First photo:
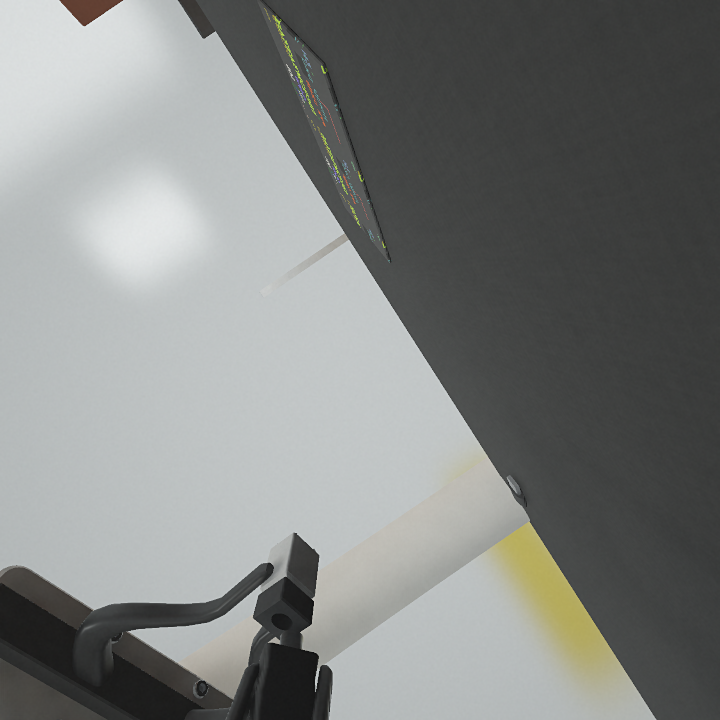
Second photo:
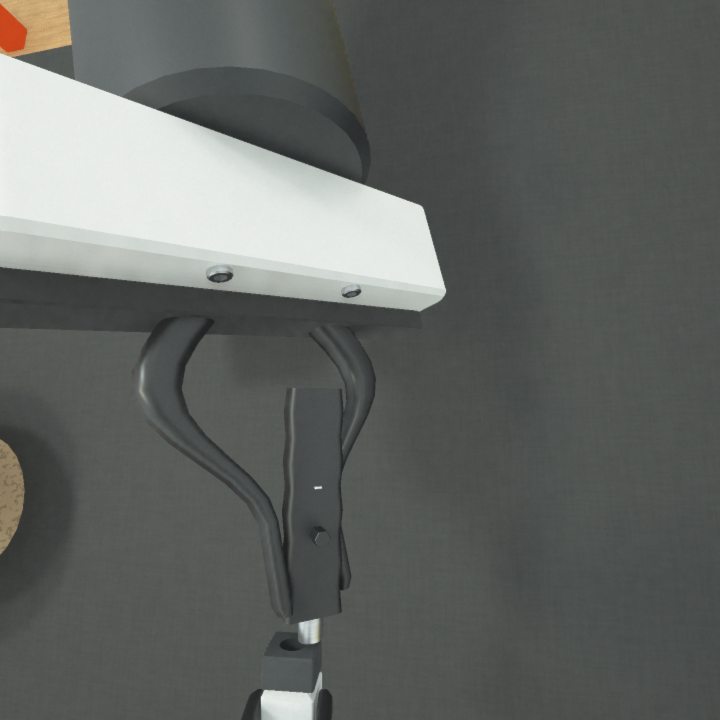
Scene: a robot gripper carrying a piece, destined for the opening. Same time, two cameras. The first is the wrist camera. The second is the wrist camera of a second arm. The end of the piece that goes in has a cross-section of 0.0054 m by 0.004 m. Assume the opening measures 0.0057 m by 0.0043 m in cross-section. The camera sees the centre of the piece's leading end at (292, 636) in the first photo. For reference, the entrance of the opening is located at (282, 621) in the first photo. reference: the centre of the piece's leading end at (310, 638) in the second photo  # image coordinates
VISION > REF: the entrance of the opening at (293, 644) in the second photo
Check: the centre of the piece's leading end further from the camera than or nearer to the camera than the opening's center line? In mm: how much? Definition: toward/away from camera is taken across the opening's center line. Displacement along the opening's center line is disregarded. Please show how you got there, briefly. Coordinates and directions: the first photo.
The first photo: leading end at (292, 636), opening at (282, 621)
The second photo: leading end at (310, 638), opening at (293, 644)
Let g be the gap along the axis, d the offset away from the first photo's camera, and s the offset to the right in the first photo
s ≈ 2.9 mm
In the first photo it looks 2.6 mm out along the axis: 0.76 g + 0.65 d - 0.01 s = 2.6
In the second photo it looks 0.7 mm out along the axis: 0.86 g - 0.46 d + 0.22 s = 0.7
Solving: g = 1.4 mm, d = 2.4 mm
=> further, 2.4 mm
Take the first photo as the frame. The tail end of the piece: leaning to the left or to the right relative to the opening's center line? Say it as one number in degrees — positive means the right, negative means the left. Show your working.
Leading end at (292, 636)
10 mm back along its center line: (286, 678)
If it were straight, that would be at (285, 679)
The difference has a component of 1.1 px to the right
At about 4.79 px/mm, that's 1.1 / 4.79 = 0.2 mm
Its tail end leans asin(0.2 / 10) = 1° that way, so its leading end points to the left
=> 1
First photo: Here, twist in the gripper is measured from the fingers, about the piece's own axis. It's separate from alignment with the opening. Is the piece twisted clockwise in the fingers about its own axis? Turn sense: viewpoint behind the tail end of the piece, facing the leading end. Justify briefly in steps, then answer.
Across its leading end, its midline runs from (281, 633) to (303, 639)
Square in the fingers, that would run from (280, 636) to (303, 636)
So it's rolled about 19° clockwise
=> yes
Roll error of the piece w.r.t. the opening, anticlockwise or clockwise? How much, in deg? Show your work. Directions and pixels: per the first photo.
Across its leading end, its midline runs from (281, 633) to (303, 639)
Matched to the opening, that would run from (284, 629) to (300, 642)
So it's rolled about 30° anticlockwise
=> anticlockwise, 30°
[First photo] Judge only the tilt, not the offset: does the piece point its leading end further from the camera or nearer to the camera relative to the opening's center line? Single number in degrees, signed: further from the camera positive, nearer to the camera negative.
2
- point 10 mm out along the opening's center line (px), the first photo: (274, 663)
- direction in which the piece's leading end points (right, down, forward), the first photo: [-0.05, -0.29, 0.96]
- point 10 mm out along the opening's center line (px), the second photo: (293, 595)
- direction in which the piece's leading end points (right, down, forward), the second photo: [-0.01, 1.00, -0.07]
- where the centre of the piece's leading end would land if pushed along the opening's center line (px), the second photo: (310, 645)
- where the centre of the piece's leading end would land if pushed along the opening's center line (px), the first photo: (293, 631)
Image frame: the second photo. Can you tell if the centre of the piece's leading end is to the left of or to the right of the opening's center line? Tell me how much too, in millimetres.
right, 3.7 mm
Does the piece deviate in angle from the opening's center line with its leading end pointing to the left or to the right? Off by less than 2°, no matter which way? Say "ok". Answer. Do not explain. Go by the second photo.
ok
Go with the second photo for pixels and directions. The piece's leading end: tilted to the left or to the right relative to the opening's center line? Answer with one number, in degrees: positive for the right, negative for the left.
0
